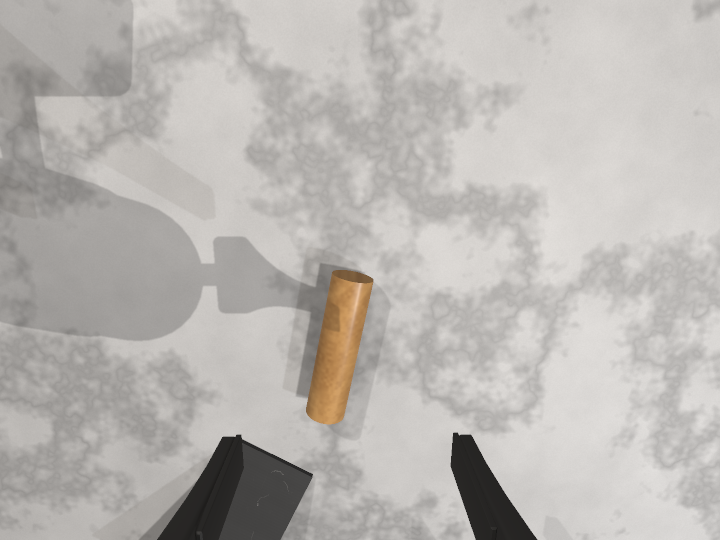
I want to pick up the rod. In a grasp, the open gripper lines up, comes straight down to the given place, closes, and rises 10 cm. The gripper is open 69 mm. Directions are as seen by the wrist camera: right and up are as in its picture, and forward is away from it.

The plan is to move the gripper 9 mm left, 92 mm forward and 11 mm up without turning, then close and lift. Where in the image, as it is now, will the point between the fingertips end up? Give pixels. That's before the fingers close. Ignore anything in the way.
[336, 356]

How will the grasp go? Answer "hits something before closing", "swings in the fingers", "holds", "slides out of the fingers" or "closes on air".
slides out of the fingers
